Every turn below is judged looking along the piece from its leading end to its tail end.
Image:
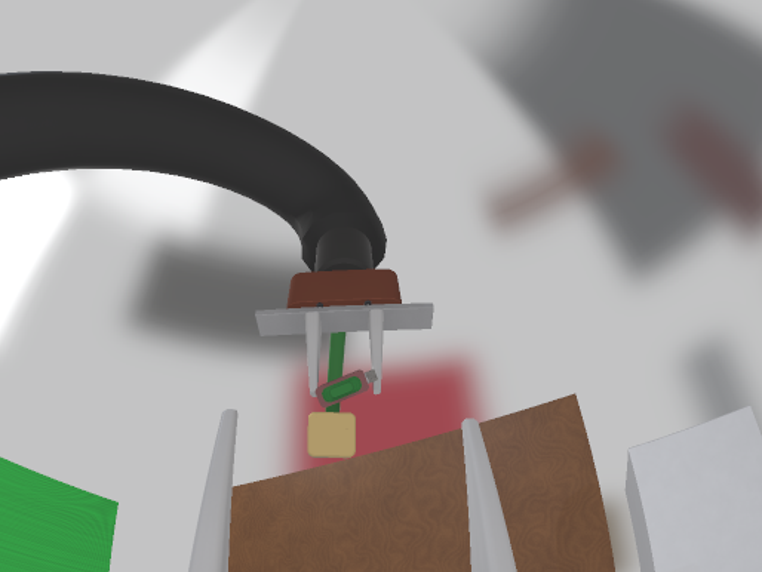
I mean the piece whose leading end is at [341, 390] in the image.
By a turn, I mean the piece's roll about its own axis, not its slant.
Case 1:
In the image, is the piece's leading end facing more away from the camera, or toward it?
toward

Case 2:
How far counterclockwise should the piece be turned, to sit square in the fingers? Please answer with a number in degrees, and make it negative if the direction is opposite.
-20
